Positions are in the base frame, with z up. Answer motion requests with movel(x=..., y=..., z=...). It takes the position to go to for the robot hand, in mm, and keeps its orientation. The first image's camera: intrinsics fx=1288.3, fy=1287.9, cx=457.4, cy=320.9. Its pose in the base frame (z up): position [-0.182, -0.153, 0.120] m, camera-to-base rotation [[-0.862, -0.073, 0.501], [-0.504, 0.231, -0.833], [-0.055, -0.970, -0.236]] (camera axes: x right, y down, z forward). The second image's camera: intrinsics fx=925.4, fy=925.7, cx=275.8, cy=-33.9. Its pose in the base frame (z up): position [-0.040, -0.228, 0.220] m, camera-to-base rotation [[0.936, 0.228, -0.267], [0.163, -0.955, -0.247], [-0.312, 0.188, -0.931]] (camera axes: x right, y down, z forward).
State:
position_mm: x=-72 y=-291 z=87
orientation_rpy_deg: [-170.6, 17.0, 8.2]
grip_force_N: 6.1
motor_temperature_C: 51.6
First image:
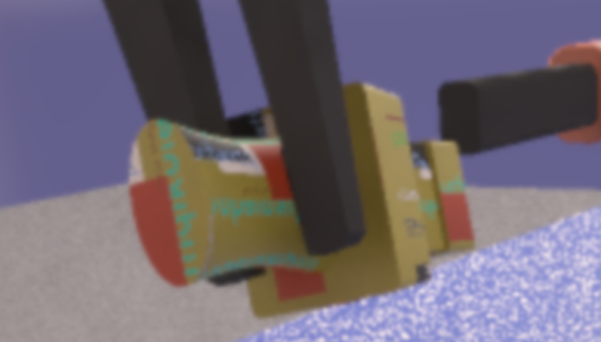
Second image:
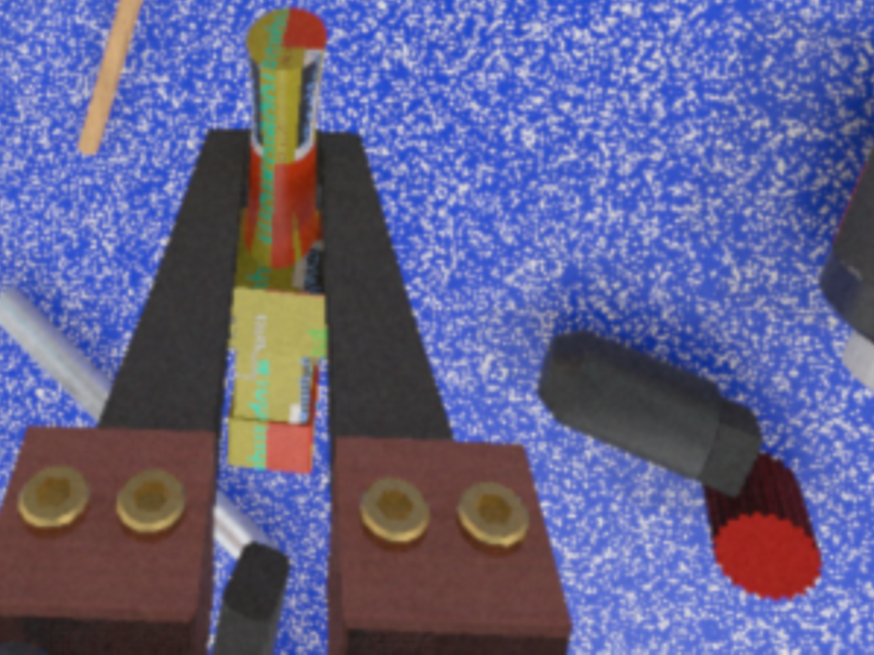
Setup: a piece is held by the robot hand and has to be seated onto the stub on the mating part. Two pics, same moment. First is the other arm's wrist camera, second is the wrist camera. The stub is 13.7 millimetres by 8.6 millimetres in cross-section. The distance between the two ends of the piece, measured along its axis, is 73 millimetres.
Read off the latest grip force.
6.1 N
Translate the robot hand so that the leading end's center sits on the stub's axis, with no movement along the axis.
movel(x=-68, y=-291, z=100)
